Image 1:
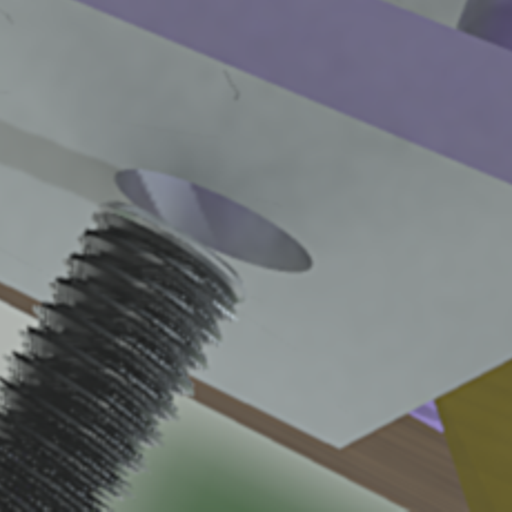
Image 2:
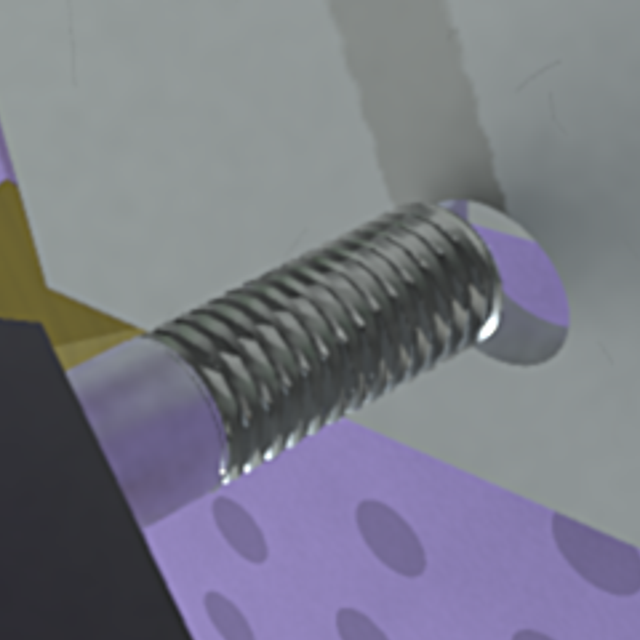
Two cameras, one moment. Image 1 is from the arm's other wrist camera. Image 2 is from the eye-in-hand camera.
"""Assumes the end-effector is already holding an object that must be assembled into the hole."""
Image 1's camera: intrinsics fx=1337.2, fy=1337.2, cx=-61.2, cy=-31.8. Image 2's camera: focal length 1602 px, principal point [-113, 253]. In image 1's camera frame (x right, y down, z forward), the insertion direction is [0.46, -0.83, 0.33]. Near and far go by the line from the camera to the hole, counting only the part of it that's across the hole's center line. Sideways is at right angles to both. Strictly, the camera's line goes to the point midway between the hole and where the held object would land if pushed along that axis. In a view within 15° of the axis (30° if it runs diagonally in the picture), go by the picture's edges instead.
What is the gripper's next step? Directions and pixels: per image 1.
Swing the object's tail end 7° right, pivoting on its tip. Move the object 1.0 mm right and 1.4 mm to the near side. Then guide it straight in.
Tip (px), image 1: [173, 247]
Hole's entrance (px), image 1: [210, 221]
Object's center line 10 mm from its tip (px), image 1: [58, 440]
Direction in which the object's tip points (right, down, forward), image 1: [0.55, -0.78, 0.30]
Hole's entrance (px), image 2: [488, 283]
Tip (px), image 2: [443, 271]
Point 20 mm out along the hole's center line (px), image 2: [194, 487]
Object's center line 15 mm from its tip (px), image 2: [220, 388]
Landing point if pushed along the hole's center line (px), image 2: [462, 258]
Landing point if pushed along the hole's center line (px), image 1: [186, 218]
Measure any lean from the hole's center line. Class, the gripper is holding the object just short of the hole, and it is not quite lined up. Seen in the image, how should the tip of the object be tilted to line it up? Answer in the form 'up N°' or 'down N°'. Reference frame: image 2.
up 5°
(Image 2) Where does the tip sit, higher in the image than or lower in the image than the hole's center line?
Higher
